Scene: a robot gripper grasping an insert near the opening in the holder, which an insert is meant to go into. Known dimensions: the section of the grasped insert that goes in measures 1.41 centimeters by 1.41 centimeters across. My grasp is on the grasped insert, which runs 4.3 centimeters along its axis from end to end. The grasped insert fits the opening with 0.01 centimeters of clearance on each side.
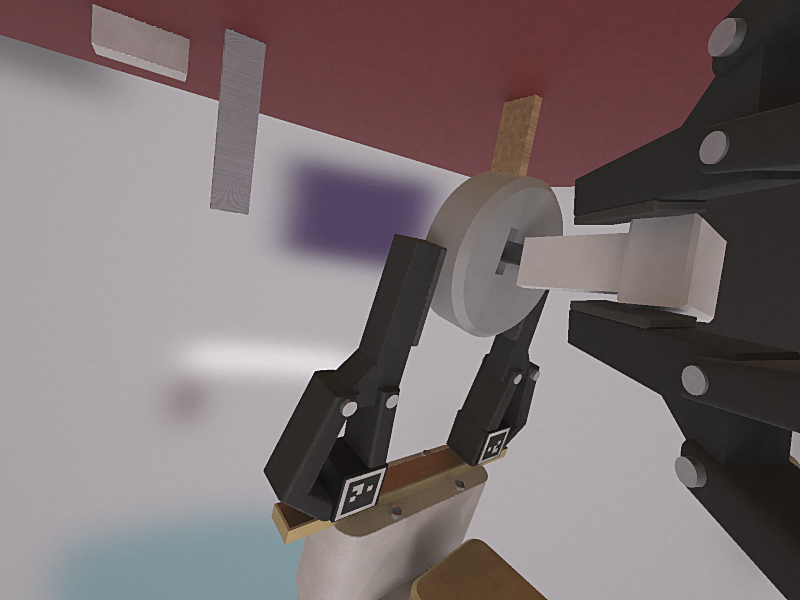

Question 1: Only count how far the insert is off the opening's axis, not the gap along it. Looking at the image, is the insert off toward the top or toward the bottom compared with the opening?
It's off toward the bottom of the image.
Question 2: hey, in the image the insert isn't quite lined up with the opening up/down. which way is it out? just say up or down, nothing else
down
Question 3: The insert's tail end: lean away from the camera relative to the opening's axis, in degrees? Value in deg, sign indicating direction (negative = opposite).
-6
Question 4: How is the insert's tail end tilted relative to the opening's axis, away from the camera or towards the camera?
towards
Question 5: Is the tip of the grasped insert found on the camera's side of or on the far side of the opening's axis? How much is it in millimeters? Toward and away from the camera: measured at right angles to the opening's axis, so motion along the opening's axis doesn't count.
1.9 mm to the far side
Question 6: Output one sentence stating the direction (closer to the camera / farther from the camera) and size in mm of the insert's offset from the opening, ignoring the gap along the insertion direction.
The insert is 1.9 mm farther from the camera.
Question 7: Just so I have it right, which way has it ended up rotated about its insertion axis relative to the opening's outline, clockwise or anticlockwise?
Clockwise
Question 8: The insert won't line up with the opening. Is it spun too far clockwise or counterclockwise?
It's spun 7° too far clockwise.
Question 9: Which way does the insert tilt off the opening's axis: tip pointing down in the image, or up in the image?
down
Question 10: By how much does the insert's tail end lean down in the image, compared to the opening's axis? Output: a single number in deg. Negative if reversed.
-16
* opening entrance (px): (516, 254)
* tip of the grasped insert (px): (534, 267)
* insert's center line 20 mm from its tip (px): (601, 268)
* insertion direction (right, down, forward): [-0.61, -0.37, 0.71]
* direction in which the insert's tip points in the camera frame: [-0.59, -0.09, 0.80]
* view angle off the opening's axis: 57°
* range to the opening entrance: 12.6 cm
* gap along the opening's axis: 6.5 mm
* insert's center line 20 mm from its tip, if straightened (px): (599, 290)
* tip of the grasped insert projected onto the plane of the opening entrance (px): (517, 260)
